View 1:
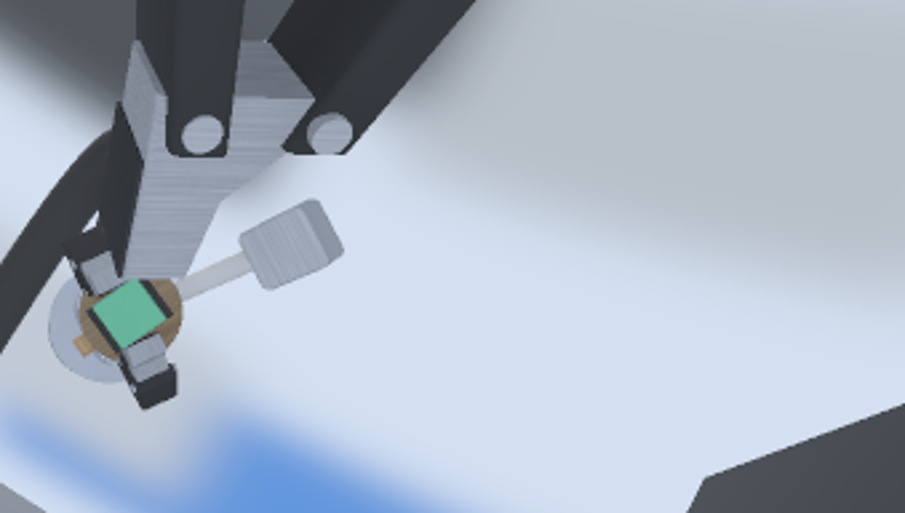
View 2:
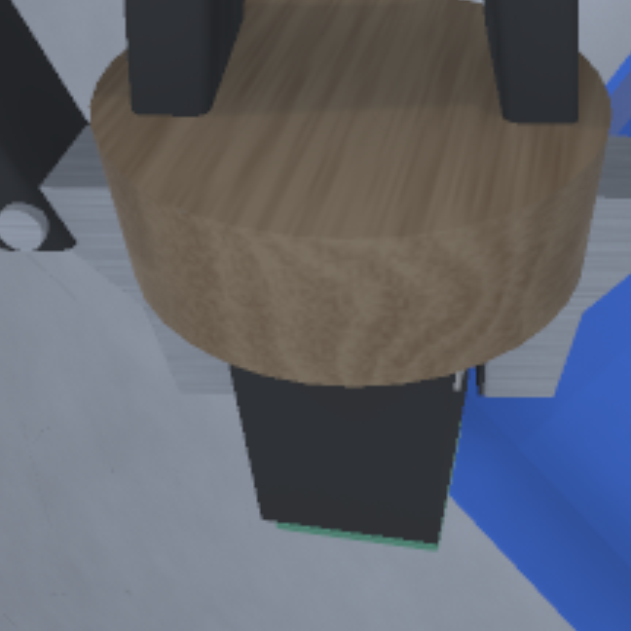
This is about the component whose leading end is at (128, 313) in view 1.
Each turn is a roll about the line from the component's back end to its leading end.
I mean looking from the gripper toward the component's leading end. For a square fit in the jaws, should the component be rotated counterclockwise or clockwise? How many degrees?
counterclockwise, 10°
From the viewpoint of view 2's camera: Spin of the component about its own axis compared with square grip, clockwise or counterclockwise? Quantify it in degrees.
clockwise, 10°
